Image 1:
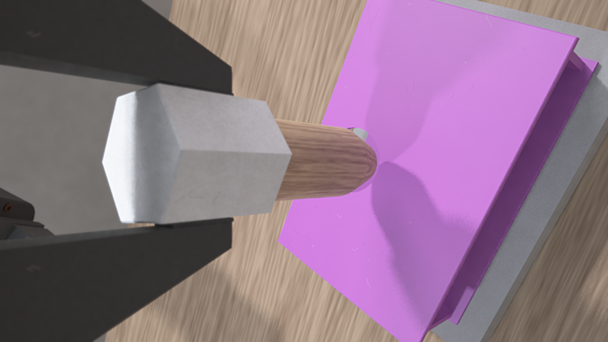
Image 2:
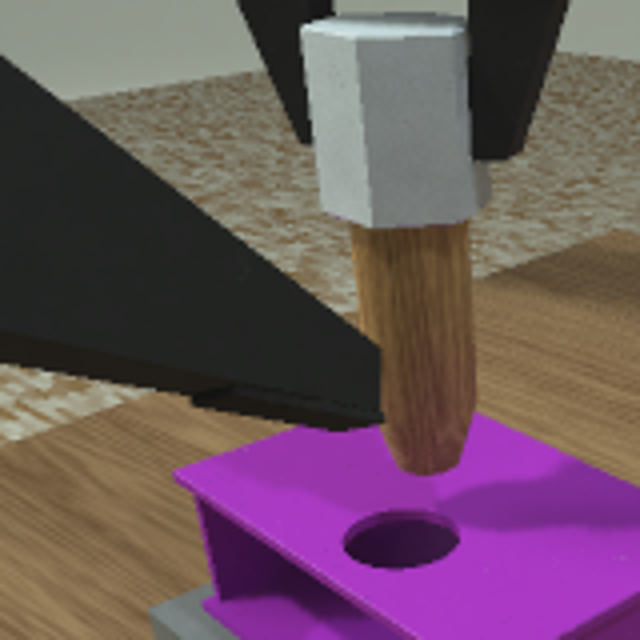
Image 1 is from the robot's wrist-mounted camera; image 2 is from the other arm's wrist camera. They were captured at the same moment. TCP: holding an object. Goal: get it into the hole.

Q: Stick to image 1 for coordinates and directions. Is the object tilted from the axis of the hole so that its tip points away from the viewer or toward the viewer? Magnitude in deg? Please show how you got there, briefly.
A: If it were straight, the object would be seen about 33° from end-on
It's seen about 33° from end-on
Its tail end leans 33 - 33 = 0°
So: 0 deg
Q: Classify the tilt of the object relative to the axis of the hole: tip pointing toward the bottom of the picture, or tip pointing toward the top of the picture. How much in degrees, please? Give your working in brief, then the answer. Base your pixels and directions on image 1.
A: Tip at (359, 162)
50 mm back along its center line: (268, 159)
If it were straight, that would be at (268, 159)
The difference has a component of 0.0 px toward the top of the picture
At about 3.31 px/mm, that's 0.0 / 3.31 = 0.0 mm
Its tail end leans asin(0.0 / 50) = 0° that way
So: 0 deg
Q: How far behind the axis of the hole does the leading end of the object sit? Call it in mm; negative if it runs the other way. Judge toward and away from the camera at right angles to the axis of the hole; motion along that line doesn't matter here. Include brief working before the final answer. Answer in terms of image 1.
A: Image 1: tip at (359, 162), hole at (351, 159)
Image 2: tip at (427, 460), hole at (401, 537)
Let g be the gap along the axis, d the offset away from image 1's camera, and s the offset downward in image 1
s ≈ 0.9 mm
In image 1 it looks -3.3 mm out along the axis: 0.57 g + 0.82 d = -3.3
In image 2 it looks 17.9 mm out along the axis: 0.86 g - 0.43 d - 0.26 s = 17.9
Solving: g = 14.2 mm, d = -13.9 mm
So: -13.9
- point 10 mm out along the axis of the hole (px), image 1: (337, 159)
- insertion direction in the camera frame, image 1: [0.65, 0.00, 0.76]
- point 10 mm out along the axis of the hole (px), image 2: (398, 500)
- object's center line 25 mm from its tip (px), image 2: (420, 360)
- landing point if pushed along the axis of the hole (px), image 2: (431, 512)
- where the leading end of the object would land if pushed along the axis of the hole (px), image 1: (378, 162)
